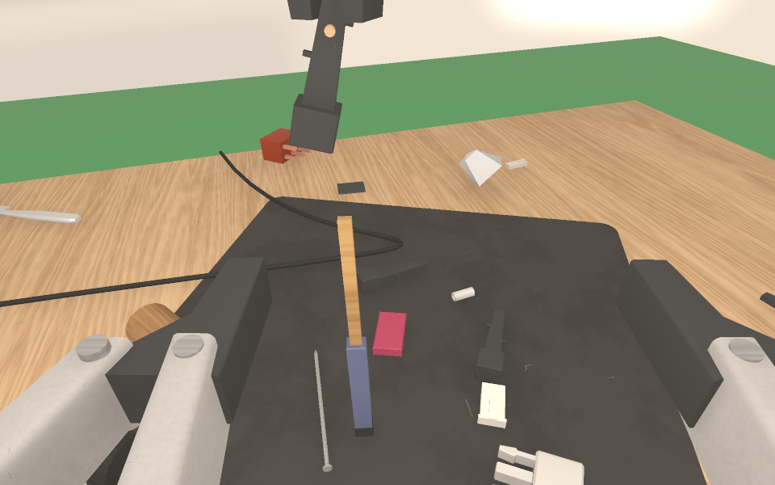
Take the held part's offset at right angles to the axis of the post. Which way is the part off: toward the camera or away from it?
Away from the camera, 5.6 mm.
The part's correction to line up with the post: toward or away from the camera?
Toward
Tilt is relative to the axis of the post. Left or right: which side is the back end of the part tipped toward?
Right
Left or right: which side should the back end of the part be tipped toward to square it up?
Left
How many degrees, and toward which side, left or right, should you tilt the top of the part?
15 degrees, left
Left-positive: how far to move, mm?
-8.0 mm
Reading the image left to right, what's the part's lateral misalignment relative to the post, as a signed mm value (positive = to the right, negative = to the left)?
-8.0 mm
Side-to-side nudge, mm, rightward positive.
8.0 mm
